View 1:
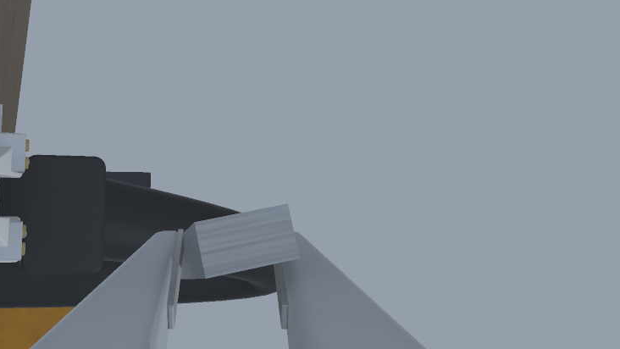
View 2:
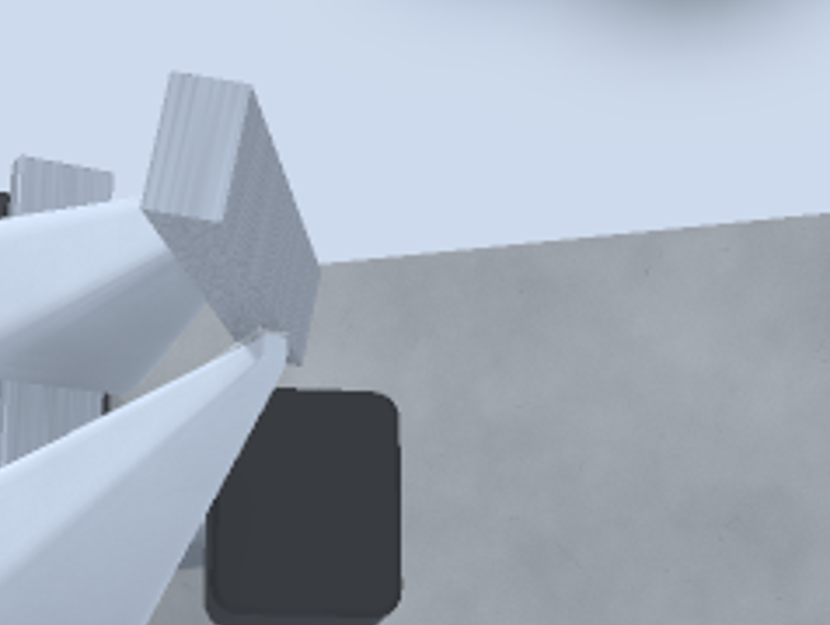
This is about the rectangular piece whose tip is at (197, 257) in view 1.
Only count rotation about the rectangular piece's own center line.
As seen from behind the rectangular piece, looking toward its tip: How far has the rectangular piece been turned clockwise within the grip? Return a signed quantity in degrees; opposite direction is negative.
-12
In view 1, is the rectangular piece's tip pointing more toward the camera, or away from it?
away
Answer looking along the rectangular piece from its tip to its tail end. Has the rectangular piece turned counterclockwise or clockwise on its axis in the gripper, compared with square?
clockwise
